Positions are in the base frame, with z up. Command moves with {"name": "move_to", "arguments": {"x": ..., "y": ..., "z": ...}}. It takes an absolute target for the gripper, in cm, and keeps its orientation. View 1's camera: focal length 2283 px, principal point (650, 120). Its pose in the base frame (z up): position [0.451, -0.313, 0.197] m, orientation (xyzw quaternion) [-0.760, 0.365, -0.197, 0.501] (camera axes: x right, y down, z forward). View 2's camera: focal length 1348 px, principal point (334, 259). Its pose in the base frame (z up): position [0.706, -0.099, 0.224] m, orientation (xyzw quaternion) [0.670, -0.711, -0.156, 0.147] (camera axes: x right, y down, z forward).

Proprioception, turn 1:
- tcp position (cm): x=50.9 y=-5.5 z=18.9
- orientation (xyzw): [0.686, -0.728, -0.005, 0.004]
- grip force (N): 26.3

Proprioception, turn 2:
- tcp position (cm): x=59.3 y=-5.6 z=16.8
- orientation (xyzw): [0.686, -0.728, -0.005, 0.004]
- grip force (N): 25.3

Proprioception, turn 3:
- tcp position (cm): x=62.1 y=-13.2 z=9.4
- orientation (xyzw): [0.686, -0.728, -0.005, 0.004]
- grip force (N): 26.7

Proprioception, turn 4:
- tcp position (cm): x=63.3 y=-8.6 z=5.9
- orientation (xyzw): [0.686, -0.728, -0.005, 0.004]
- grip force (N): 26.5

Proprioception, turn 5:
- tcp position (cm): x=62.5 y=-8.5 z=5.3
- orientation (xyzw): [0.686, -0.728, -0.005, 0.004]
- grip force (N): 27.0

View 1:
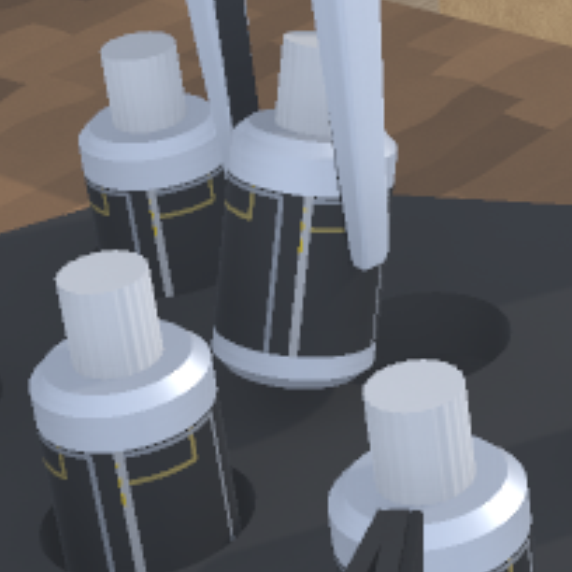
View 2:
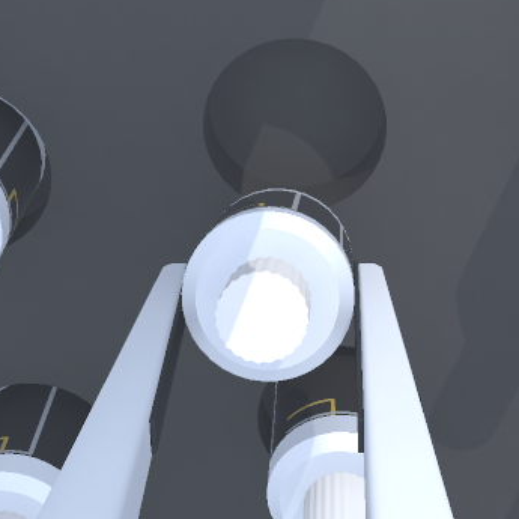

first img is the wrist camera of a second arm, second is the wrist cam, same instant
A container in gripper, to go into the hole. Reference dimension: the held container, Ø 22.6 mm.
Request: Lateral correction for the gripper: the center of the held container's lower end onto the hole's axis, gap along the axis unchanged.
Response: {"name": "move_to", "arguments": {"x": 64.5, "y": -8.9, "z": 5.3}}
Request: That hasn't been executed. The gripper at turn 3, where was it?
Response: x=62.1 y=-13.2 z=9.4
